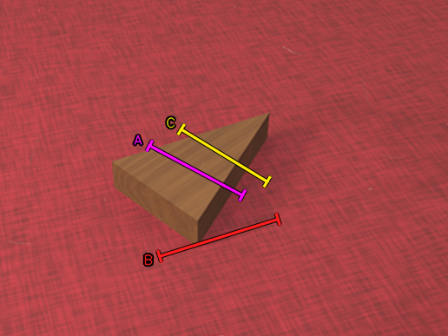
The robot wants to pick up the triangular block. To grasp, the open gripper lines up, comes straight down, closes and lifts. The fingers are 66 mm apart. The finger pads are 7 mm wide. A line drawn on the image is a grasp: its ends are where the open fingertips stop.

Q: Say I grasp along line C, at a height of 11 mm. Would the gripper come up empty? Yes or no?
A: No
